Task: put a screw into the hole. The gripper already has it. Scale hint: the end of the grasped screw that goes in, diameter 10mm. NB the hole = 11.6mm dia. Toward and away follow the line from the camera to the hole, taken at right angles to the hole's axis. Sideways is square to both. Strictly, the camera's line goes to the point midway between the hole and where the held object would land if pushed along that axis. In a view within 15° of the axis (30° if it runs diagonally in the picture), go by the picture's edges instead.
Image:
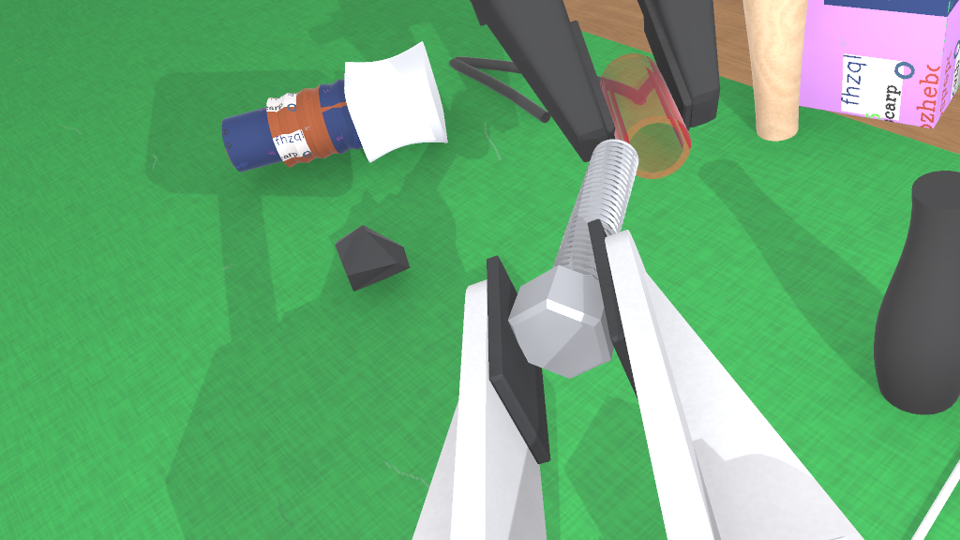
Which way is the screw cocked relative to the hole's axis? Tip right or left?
right
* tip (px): [615, 158]
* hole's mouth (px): [655, 148]
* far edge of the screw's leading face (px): [622, 177]
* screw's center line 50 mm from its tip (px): [564, 323]
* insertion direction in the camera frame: [-0.01, -0.57, 0.82]
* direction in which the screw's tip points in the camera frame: [0.28, -0.64, 0.71]
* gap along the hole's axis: 3.4 mm
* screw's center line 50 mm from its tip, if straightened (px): [657, 302]
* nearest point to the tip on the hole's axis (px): [658, 155]
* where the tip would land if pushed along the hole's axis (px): [613, 150]
